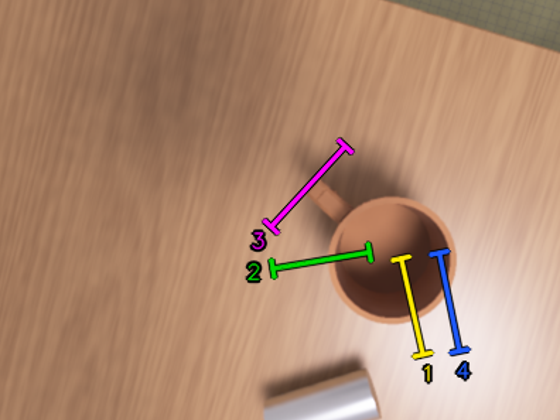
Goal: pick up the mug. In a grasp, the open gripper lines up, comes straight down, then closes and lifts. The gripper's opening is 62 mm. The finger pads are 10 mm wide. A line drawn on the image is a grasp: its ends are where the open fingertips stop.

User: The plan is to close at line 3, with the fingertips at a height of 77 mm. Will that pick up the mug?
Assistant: No.
